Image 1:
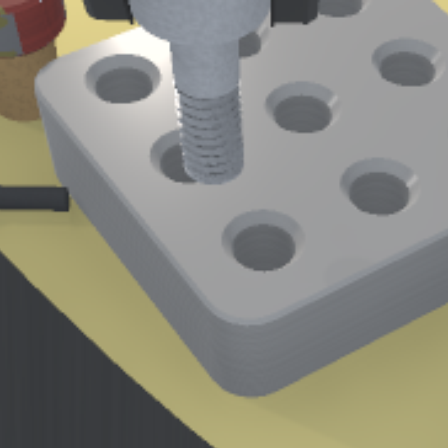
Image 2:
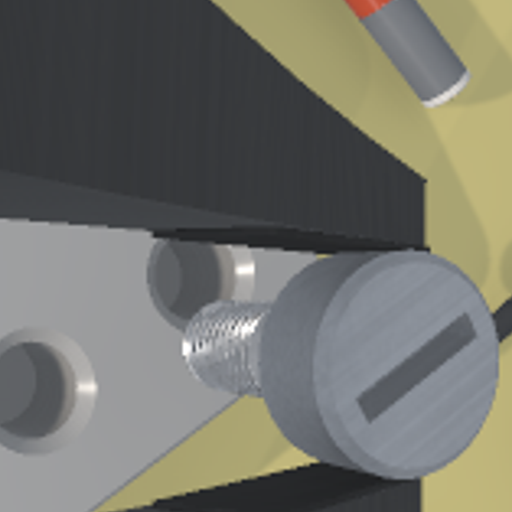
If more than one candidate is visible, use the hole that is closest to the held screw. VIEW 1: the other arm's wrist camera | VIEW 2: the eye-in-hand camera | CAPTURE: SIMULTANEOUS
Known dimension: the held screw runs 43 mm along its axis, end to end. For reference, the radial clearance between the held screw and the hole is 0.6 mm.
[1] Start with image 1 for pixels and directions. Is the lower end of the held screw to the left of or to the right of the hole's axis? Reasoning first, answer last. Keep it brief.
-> Tip at (213, 165), hole at (263, 239)
Gap along the axis ≈ 14.6 mm
Pushed straight in, it lands at (217, 225)
Its miss has a component of 45.2 px to the left
Scale that way ≈ 4.87 px/mm
Offset = 45.2 / 4.87 = 9.3 mm
So: Left
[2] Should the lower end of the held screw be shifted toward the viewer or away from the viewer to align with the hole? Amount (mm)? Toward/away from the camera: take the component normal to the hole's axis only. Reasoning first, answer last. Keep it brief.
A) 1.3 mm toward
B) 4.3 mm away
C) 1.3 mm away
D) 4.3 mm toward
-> Image 1: tip at (213, 165), hole at (263, 239)
Image 2: tip at (222, 345), hole at (202, 275)
Let g be the gap along the axis, d the offset away from image 1's camera, and s the offset to the right in image 1
s ≈ -9.3 mm
In image 1 it looks 13.4 mm out along the axis: 0.73 g + 0.69 d + 0.02 s = 13.4
In image 2 it looks 2.2 mm out along the axis: 0.43 g - 0.9 d + 0.02 s = 2.2
Solving: g = 14.5 mm, d = 4.3 mm
So: D
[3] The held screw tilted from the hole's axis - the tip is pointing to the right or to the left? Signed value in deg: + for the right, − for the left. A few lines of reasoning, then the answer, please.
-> Tip at (213, 165)
30 mm back along its center line: (201, 8)
If it were straight, that would be at (203, 8)
The difference has a component of 2.2 px to the left
At about 6.16 px/mm, that's 2.2 / 6.16 = 0.4 mm
Its back end leans asin(0.4 / 30) = 1° that way, so its tip points to the right
So: 1
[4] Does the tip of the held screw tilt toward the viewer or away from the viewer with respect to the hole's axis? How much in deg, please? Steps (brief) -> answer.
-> If it were straight, the held screw would be seen about 51° from end-on
It's seen about 51° from end-on
Its back end leans 51 - 51 = 0°
So: 0°
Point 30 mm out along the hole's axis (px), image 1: (262, 107)
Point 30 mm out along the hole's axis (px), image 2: (308, 270)
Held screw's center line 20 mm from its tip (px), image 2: (299, 353)
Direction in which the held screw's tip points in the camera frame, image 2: [-0.60, -0.01, 0.80]
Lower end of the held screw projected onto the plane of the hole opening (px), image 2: (176, 341)
